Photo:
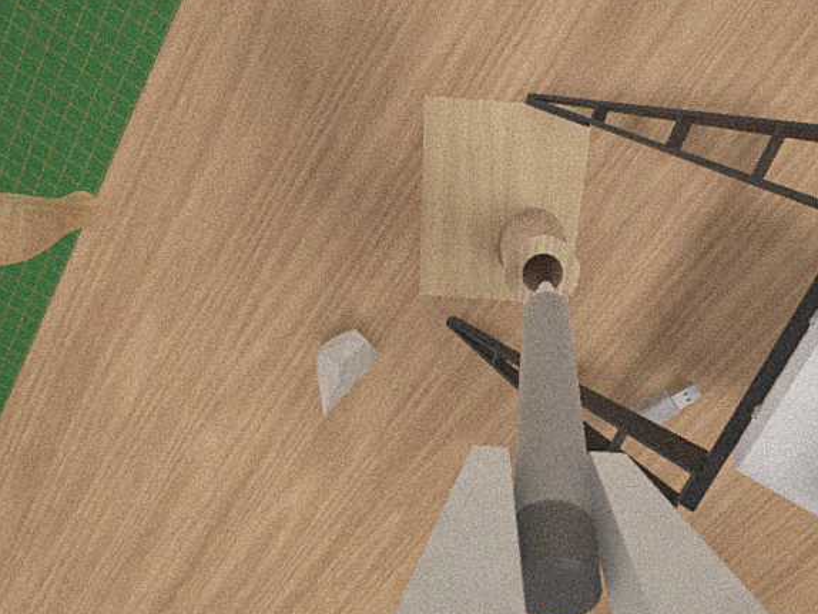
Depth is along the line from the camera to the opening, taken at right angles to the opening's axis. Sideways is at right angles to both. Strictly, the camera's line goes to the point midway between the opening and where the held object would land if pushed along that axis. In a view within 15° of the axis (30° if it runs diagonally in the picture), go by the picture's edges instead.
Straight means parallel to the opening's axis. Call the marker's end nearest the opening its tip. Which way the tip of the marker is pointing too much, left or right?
It points too much to the right.

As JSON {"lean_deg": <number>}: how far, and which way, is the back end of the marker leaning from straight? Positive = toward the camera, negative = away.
{"lean_deg": -4}

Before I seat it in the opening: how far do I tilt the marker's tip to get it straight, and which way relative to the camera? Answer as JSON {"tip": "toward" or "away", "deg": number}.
{"tip": "away", "deg": 4}

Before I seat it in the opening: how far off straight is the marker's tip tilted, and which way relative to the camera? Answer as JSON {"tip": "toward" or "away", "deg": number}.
{"tip": "toward", "deg": 4}
